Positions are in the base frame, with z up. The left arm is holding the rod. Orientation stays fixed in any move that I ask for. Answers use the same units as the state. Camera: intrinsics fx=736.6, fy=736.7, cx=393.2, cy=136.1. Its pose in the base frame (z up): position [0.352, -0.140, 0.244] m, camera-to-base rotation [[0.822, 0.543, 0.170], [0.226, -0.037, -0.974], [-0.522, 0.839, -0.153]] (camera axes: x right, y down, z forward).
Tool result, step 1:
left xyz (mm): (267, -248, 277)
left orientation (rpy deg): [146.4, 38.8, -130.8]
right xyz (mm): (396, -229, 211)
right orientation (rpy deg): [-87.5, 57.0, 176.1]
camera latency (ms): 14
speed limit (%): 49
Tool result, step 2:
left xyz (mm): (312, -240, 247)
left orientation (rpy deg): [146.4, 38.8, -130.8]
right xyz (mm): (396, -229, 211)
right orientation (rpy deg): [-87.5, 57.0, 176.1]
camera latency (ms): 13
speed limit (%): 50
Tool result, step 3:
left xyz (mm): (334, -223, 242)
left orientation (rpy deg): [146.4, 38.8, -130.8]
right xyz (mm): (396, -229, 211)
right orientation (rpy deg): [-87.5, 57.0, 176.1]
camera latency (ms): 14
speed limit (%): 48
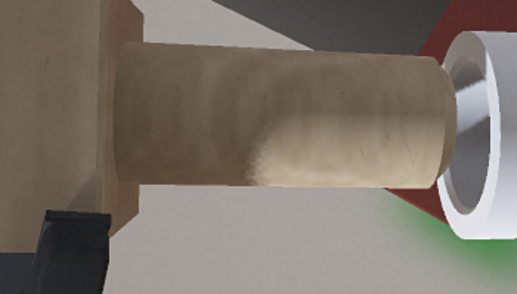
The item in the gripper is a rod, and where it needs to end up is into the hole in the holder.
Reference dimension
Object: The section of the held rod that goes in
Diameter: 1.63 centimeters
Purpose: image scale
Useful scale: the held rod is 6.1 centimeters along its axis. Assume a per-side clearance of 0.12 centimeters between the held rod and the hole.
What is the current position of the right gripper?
(396, -229, 211)

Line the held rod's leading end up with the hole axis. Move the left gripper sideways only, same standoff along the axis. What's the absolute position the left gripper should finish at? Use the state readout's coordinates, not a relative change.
(335, -224, 243)
